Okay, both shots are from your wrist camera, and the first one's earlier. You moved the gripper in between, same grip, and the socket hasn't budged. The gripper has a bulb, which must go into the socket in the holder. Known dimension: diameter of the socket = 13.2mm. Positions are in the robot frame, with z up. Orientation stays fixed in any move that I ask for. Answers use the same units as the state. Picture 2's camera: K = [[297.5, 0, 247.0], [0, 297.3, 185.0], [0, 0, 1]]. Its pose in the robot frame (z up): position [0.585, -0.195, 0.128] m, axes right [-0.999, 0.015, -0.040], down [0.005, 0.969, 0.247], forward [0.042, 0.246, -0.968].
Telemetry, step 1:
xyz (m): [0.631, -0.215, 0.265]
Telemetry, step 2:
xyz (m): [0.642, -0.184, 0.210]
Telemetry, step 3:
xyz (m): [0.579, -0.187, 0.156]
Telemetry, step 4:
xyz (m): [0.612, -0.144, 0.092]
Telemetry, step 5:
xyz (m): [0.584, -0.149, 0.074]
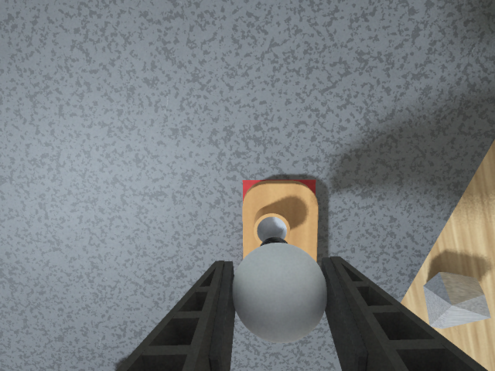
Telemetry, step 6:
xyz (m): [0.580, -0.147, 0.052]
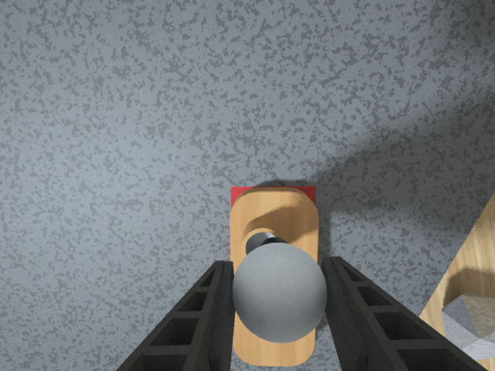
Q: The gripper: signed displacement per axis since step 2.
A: [-0.062, 0.037, -0.158]
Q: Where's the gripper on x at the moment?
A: 0.580 m
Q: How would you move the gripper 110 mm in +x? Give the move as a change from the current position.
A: [0.110, 0.000, 0.000]
